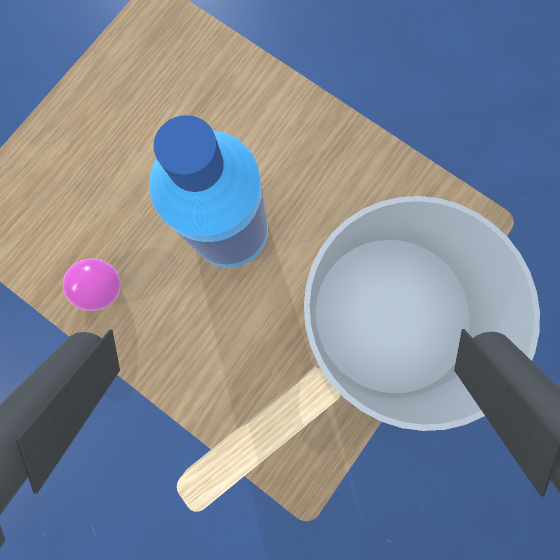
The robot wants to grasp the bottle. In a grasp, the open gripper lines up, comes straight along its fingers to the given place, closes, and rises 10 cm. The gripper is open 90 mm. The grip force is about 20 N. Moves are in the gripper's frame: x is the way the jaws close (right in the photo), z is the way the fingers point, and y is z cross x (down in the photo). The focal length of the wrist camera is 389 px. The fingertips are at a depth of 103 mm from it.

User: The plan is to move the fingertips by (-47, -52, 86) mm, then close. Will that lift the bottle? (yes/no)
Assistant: no

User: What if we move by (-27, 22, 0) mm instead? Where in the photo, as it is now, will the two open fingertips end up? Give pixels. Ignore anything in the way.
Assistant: (36, 416) and (349, 417)

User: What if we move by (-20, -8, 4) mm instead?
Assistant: (44, 316) and (380, 316)
